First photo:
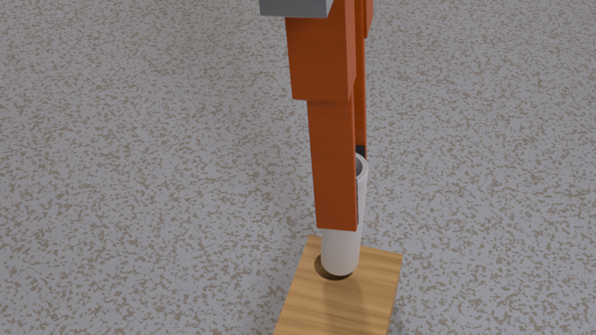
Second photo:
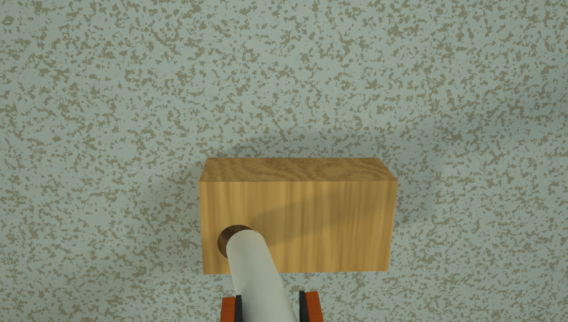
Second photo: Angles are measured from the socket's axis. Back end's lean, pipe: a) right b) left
a

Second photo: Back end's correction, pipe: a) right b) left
b

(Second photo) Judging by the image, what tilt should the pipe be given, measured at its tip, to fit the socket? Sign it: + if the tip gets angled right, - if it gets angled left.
10°

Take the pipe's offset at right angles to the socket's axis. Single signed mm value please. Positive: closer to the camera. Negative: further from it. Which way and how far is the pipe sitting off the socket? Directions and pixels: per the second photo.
3

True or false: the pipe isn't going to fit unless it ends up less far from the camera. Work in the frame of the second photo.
False

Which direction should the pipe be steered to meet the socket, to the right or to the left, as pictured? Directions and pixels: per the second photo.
It should be steered to the left.

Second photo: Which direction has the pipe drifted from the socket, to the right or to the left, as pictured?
It has drifted to the right.

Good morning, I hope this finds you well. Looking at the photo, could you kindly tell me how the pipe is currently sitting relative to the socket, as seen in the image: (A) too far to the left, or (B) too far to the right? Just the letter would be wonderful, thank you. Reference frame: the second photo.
B
